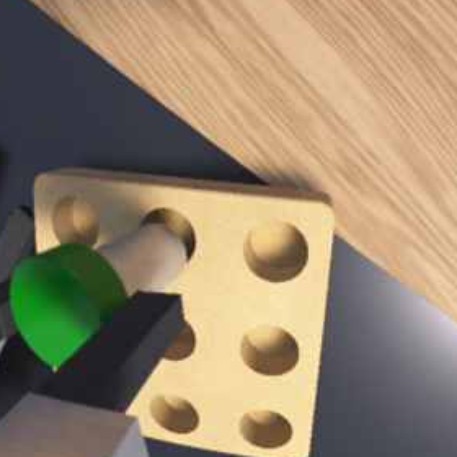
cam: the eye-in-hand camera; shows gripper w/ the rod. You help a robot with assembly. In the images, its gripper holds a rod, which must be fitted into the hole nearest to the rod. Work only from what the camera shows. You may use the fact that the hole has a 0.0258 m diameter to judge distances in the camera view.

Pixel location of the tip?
(158, 253)
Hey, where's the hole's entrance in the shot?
(166, 238)
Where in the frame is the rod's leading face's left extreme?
(132, 251)
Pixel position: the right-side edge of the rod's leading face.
(186, 255)
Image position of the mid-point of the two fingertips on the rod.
(89, 300)
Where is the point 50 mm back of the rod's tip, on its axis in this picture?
(86, 297)
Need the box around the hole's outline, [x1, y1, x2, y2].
[138, 207, 196, 268]
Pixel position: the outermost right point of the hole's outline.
(196, 239)
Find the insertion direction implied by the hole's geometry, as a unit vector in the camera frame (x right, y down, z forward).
[0.03, -0.17, 0.99]
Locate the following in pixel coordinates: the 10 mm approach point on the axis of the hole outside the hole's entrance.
(157, 245)
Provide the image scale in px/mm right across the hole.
2.3
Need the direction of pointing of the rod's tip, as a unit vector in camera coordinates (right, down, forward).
[0.12, -0.14, 0.98]
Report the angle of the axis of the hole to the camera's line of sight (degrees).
27 degrees
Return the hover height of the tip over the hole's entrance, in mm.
2.7 mm
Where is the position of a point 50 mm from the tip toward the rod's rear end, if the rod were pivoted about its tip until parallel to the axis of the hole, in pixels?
(99, 302)
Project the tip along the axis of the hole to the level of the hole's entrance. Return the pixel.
(161, 251)
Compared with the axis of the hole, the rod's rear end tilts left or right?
left
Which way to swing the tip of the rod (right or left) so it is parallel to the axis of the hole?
left
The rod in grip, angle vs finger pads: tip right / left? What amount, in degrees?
right, 6 degrees
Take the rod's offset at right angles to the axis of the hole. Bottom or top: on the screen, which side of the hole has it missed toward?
bottom
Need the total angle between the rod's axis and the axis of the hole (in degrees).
6 degrees
